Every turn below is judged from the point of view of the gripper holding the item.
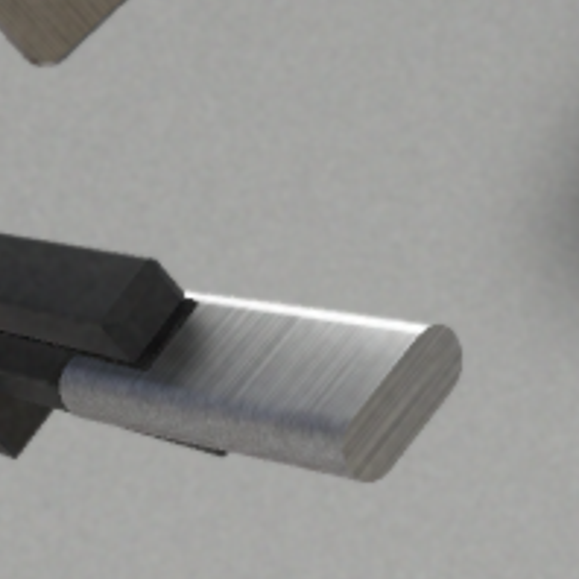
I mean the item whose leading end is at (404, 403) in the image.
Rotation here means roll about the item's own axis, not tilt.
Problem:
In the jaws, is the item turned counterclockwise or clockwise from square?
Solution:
Counterclockwise
